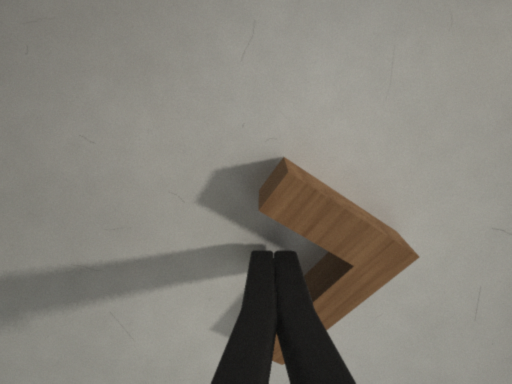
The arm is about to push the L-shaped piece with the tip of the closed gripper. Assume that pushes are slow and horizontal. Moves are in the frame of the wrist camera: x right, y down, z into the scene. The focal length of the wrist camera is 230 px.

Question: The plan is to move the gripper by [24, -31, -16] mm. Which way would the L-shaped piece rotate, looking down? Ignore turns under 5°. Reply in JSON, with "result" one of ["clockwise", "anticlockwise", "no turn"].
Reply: {"result": "clockwise"}

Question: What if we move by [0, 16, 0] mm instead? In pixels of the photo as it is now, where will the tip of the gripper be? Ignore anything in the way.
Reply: [273, 306]

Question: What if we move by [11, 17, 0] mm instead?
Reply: [302, 309]
